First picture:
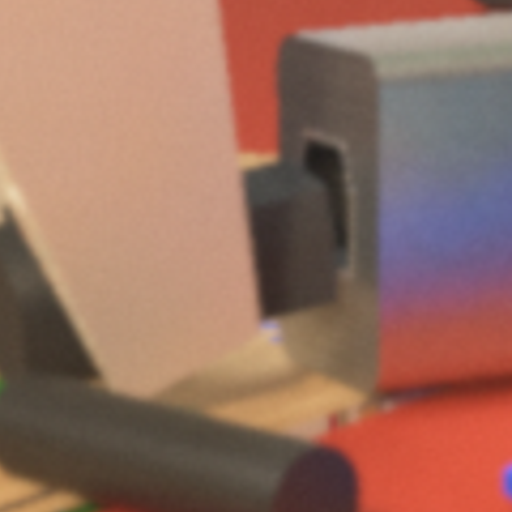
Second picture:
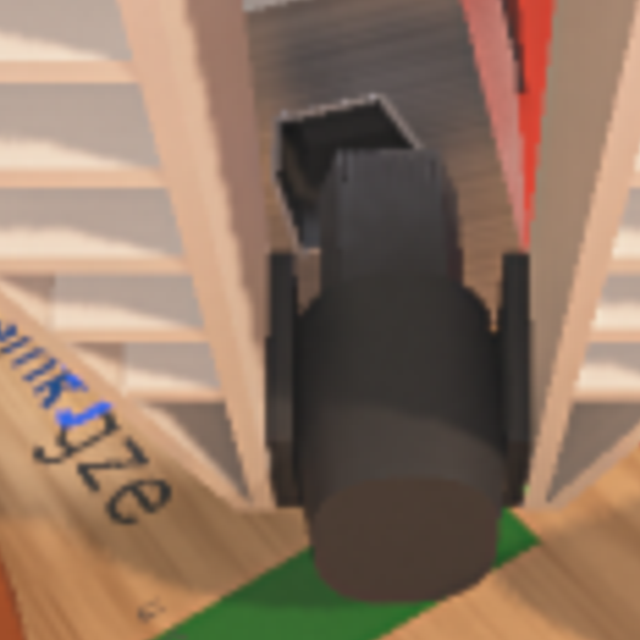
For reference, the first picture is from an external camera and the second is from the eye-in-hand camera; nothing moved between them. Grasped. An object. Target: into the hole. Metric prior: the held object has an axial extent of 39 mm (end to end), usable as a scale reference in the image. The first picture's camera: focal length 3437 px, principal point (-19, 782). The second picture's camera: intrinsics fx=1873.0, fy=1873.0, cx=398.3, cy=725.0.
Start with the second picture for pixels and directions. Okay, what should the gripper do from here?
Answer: Tilt the object's back end 3 degrees to the left and 9 degrees toward the viewer, pivoting on its leading end. Twist it 14 degrees anticlockwise, as seen from its back end. Shift the object 3.6 mm to the left and 0.8 mm toward the viewer. Then push it straight in.

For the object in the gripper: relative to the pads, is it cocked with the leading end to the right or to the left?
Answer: Left
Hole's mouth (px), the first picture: (324, 202)
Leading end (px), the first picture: (309, 225)
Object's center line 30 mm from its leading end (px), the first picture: (69, 293)
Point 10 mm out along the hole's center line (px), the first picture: (244, 210)
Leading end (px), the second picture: (387, 205)
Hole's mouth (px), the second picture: (349, 175)
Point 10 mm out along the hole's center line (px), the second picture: (347, 240)
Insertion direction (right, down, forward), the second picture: [0.00, -0.77, 0.64]
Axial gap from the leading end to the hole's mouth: 3.4 mm
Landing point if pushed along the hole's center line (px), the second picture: (387, 183)
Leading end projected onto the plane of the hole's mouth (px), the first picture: (336, 222)

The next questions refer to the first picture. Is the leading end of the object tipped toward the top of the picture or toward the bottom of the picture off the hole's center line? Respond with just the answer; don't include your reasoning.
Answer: Up

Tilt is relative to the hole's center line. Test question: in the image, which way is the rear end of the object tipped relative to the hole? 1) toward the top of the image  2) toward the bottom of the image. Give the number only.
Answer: 2
